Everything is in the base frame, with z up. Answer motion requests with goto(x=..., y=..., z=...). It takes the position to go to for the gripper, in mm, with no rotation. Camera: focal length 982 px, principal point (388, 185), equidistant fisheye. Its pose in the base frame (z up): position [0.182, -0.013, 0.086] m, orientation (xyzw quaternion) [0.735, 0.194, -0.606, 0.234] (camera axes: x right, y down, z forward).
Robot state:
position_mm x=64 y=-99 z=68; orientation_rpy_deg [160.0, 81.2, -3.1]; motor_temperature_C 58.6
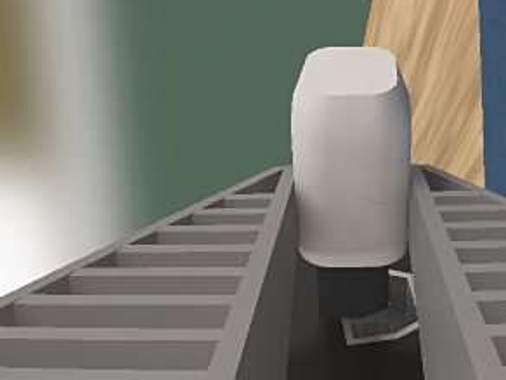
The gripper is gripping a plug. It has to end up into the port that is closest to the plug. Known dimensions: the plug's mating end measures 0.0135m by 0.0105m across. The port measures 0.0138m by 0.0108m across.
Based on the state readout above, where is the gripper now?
x=64 y=-99 z=68
